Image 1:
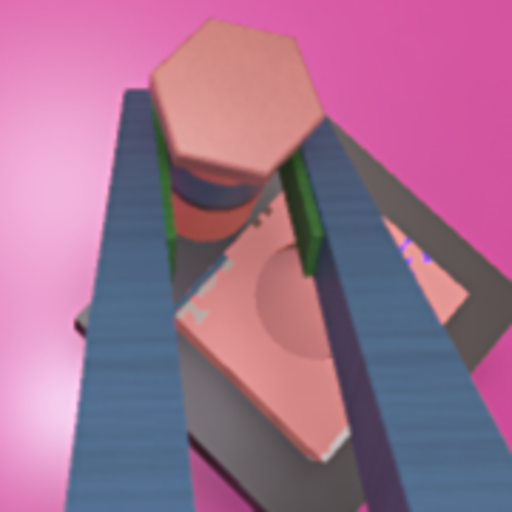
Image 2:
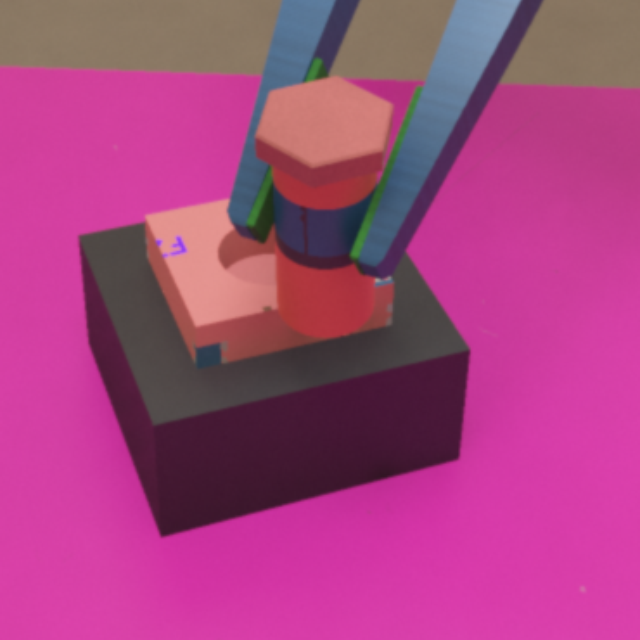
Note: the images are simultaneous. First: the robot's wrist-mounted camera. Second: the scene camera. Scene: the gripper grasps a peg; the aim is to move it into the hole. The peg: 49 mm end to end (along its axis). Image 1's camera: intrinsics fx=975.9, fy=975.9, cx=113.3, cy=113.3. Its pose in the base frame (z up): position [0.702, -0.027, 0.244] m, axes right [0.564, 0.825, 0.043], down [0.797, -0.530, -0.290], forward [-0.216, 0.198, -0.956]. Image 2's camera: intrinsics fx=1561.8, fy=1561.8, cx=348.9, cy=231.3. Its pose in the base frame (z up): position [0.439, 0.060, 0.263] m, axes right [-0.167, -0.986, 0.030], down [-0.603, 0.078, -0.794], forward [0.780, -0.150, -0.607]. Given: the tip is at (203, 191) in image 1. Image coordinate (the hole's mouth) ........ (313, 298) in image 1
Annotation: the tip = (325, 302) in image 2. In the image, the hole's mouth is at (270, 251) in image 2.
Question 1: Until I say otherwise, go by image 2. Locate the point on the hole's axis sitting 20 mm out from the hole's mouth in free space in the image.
(270, 178)
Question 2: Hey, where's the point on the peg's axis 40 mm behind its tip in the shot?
(325, 154)
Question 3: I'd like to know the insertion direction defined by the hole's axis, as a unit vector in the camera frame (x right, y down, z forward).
[-0.03, 0.79, 0.61]
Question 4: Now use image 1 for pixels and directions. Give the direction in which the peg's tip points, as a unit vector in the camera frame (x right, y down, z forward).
[-0.02, 0.38, 0.92]
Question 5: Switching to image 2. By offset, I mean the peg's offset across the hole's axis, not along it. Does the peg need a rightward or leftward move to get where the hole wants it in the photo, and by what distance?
Leftward, 12.0 mm
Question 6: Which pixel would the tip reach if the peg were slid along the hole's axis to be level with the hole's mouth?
(324, 334)
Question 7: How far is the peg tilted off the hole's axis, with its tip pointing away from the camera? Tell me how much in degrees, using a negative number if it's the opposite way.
6
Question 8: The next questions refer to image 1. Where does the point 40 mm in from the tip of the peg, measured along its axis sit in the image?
(230, 114)
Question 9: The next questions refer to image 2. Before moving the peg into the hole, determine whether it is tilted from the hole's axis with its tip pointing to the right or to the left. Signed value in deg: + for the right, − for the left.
1
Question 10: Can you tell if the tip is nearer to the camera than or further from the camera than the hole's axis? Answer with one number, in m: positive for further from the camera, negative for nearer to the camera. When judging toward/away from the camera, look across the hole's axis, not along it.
-0.0279
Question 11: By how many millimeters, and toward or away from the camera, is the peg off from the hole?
27.9 mm toward the camera.
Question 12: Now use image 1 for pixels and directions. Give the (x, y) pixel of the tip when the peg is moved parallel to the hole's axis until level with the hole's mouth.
(197, 200)
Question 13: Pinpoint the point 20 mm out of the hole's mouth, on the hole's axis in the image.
(339, 287)
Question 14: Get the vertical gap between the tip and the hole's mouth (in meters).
0.0088 m
